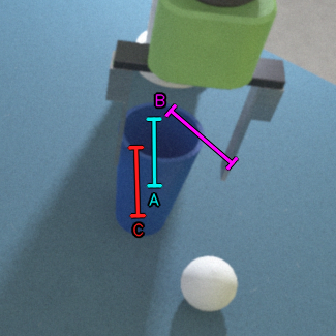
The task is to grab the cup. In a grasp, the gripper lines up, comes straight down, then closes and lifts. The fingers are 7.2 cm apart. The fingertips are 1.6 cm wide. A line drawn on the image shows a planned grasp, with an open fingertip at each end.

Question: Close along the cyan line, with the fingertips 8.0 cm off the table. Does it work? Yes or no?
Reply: Yes
